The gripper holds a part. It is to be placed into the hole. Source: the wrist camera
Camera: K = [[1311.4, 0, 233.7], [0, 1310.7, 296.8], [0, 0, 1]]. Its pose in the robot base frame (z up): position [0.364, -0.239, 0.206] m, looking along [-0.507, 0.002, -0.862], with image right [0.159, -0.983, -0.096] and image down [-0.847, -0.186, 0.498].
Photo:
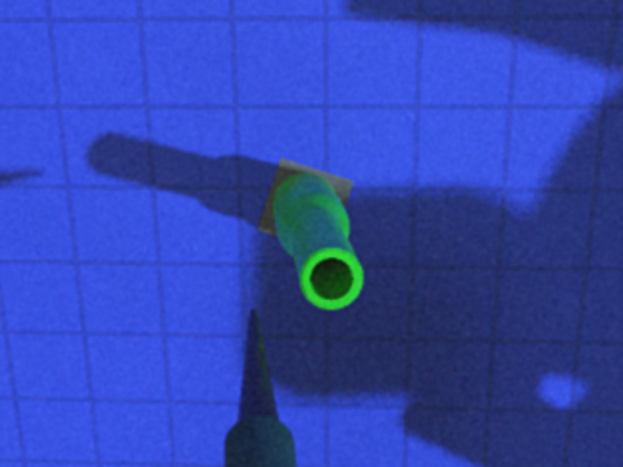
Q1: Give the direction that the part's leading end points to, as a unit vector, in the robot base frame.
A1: [-0.09, 0.09, -0.99]

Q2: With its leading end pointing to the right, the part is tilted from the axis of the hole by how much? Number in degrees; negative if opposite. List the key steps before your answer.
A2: Leading end at (253, 312)
30 mm back along its center line: (258, 422)
If it were straight, that would be at (256, 369)
The difference has a component of 1.6 px to the right
At about 8.32 px/mm, that's 1.6 / 8.32 = 0.2 mm
Its tail end leans asin(0.2 / 30) = 0° that way
=> 0

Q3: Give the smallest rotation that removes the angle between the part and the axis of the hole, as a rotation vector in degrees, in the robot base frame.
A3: [-2, 13, 1]

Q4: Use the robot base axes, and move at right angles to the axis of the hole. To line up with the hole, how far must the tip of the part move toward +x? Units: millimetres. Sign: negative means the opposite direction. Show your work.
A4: Move to the right ≈ 11.2 mm, along [0.16, -0.98, -0.10]
Move toward the bottom of the picture ≈ -4.4 mm, along [-0.94, -0.18, 0.30]
x: 11.2 × 0.16 + -4.4 × -0.94 = 5.9 mm
=> +5.9

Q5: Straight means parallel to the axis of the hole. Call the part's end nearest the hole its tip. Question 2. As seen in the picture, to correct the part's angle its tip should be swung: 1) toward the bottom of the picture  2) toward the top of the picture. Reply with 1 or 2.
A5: 1

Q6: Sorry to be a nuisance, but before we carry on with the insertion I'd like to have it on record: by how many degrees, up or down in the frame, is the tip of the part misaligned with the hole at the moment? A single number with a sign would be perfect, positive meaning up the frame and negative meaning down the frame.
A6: +13°

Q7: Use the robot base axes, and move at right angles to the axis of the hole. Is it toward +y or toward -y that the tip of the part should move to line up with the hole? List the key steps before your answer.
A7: Move to the right ≈ 11.2 mm, along [0.16, -0.98, -0.10]
Move toward the bottom of the picture ≈ -4.4 mm, along [-0.94, -0.18, 0.30]
y: 11.2 × -0.98 + -4.4 × -0.18 = -10.2 mm
=> -y

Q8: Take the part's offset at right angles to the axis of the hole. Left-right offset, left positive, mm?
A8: 11.2 mm

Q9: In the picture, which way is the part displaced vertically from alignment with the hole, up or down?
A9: Down

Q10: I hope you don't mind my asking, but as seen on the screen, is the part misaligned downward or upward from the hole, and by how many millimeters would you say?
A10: Downward, 4.4 mm

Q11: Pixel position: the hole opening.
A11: (331, 279)

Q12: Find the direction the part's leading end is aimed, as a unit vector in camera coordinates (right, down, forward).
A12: [-0.01, -0.43, 0.90]

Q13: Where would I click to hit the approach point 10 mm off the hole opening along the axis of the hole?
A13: (336, 294)

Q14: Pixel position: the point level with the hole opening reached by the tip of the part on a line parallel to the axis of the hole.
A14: (253, 309)
